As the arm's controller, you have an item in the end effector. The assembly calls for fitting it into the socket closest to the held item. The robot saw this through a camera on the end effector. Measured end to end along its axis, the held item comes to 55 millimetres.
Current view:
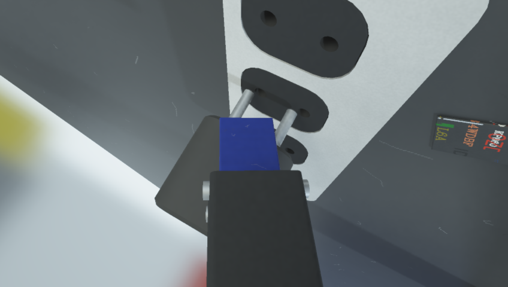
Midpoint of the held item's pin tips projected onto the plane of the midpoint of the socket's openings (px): (272, 98)
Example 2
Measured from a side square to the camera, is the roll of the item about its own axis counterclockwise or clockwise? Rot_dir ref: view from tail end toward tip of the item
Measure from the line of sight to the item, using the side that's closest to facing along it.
Counterclockwise
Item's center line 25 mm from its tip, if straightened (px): (240, 151)
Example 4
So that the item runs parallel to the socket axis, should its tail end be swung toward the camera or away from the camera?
Toward
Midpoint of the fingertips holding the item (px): (242, 153)
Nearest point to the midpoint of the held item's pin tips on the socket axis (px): (280, 105)
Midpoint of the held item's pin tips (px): (271, 101)
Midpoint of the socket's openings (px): (281, 102)
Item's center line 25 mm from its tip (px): (240, 155)
